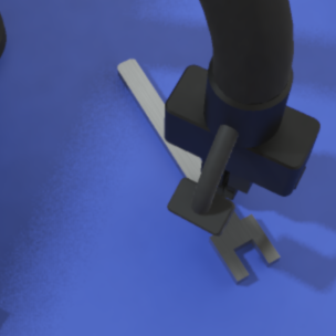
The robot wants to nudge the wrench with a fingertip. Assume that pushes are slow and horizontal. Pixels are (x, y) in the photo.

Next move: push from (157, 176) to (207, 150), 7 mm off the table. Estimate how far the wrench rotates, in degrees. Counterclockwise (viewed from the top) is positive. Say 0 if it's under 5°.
-23

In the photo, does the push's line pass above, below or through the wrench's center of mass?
Above it

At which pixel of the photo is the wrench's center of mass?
(193, 171)

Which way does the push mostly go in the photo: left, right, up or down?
right
